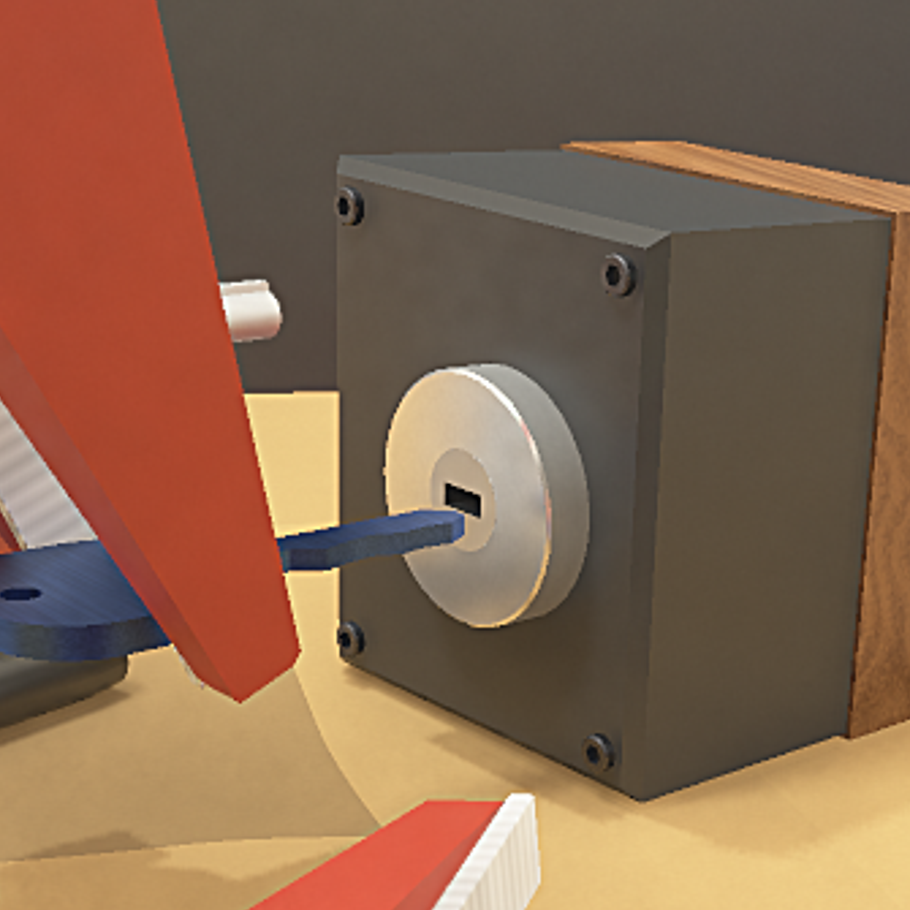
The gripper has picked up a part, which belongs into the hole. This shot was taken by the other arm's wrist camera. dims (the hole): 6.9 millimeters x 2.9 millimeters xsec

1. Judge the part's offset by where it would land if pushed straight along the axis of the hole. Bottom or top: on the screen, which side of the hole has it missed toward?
bottom
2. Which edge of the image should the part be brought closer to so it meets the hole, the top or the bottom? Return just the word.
top
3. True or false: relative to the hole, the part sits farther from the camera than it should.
False
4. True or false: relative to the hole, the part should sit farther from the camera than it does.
True
